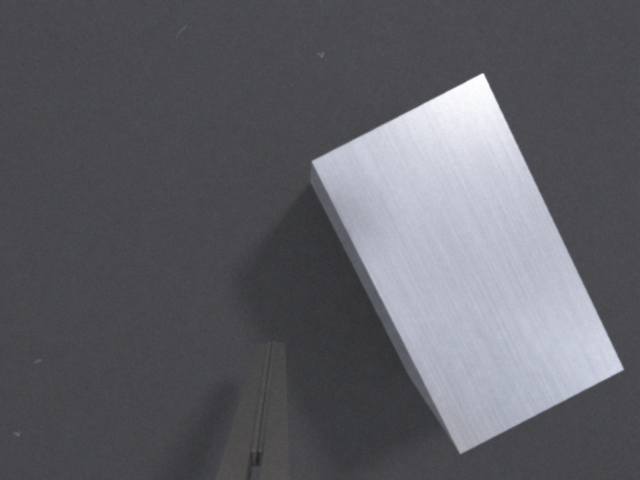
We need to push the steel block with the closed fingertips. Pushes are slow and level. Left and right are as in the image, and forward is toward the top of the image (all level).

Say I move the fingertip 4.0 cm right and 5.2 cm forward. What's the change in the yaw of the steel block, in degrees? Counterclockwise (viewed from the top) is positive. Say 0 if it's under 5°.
-32
